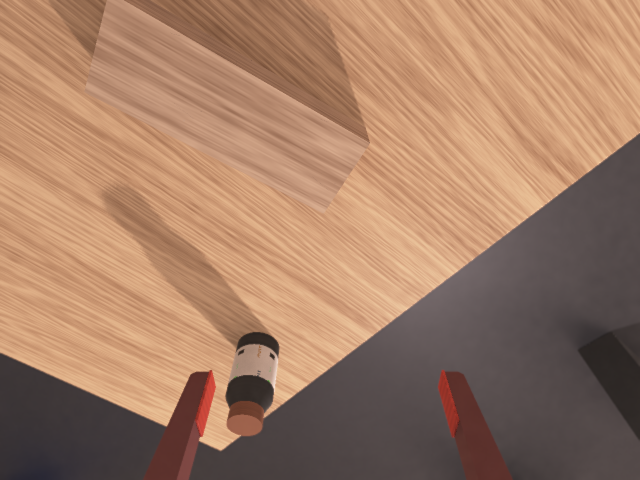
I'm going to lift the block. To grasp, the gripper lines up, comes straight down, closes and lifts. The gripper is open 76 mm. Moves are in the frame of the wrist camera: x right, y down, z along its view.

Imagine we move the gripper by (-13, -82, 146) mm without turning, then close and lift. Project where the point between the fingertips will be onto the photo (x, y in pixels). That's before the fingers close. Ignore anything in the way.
(304, 189)

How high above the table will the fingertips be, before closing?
11 mm

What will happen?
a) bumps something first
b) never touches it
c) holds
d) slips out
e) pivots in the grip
d
